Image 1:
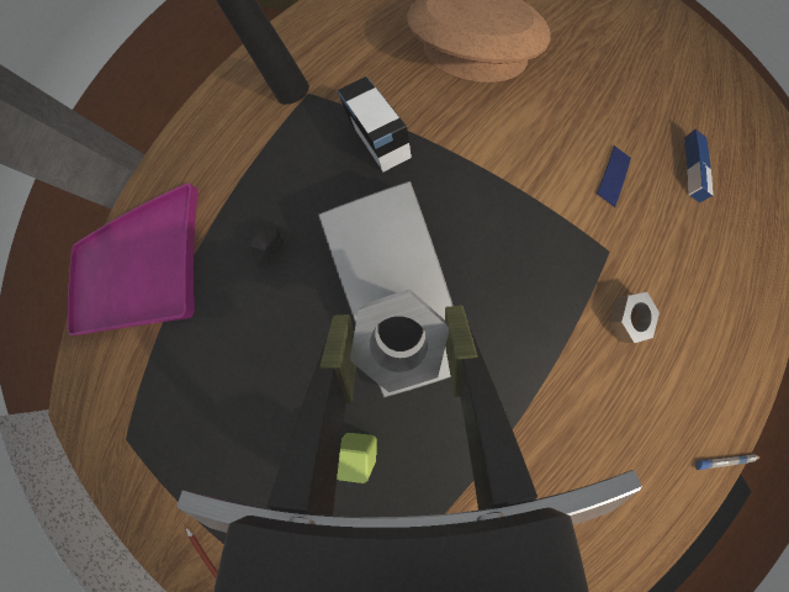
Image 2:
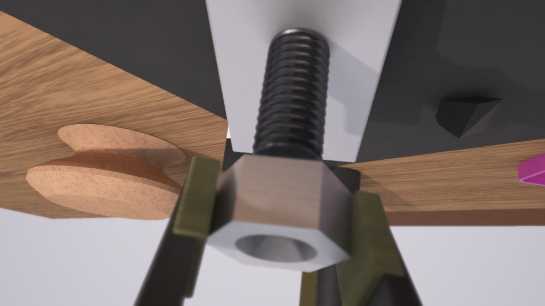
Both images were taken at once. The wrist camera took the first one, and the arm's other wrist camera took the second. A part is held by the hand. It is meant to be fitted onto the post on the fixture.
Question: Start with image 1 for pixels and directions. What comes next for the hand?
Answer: It's lined up and straight, so push it straight on.
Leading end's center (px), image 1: [400, 333]
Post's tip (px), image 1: [400, 330]
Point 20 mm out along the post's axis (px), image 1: [398, 341]
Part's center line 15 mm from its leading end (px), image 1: [399, 343]
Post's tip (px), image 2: [286, 163]
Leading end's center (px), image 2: [283, 187]
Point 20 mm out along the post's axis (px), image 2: [278, 232]
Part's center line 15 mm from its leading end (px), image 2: [276, 241]
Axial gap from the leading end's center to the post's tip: 7.4 mm
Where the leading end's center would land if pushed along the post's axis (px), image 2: [286, 163]
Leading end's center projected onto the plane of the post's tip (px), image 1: [400, 329]
